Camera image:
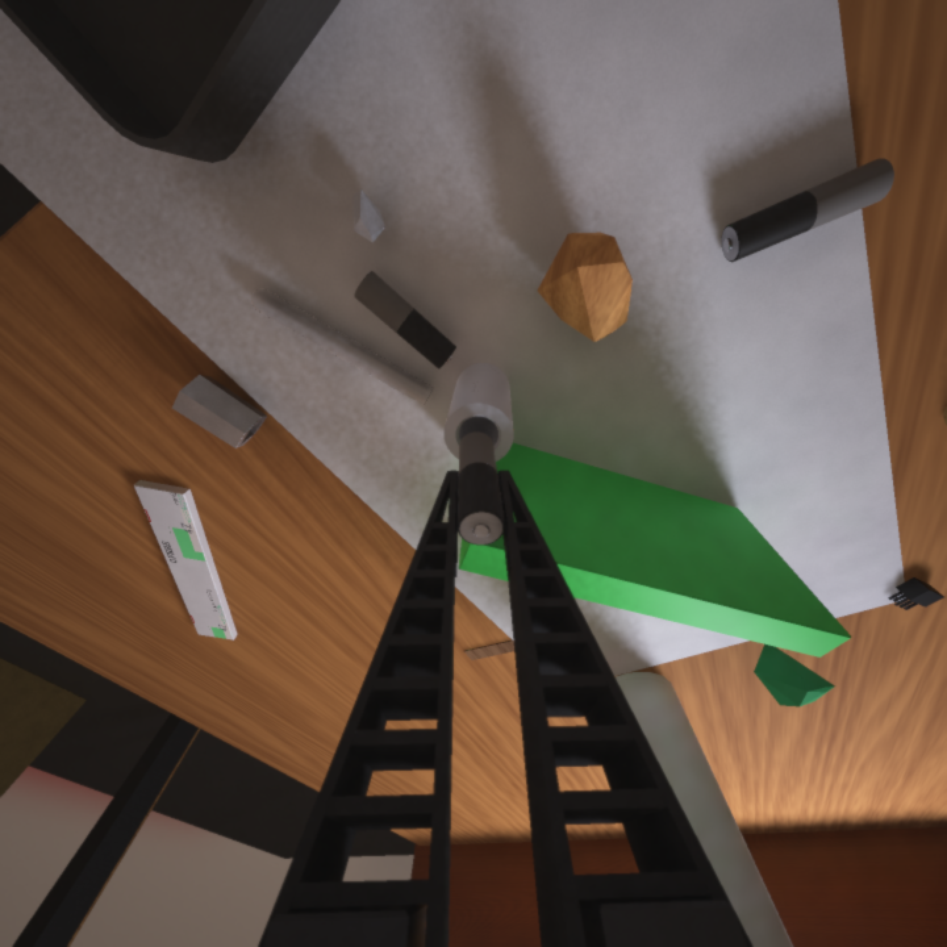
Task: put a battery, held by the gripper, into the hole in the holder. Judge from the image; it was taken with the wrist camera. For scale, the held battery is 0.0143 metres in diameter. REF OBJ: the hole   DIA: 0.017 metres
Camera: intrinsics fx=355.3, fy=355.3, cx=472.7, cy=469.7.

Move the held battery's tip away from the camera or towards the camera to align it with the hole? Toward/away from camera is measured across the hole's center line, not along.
towards
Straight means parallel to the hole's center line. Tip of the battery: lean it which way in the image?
Right
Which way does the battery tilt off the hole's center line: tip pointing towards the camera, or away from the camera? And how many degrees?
1° away
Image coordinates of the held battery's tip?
[476, 446]
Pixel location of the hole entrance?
[478, 436]
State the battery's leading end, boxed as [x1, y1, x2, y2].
[459, 431, 493, 461]
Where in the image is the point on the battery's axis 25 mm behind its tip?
[478, 481]
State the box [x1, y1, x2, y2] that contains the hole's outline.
[458, 417, 498, 453]
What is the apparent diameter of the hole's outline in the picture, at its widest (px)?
40
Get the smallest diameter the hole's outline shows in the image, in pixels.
36
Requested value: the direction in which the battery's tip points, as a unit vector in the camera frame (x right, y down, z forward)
[-0.02, -0.55, 0.84]
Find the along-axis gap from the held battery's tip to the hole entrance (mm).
3.6
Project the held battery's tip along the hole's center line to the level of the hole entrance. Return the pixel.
[476, 442]
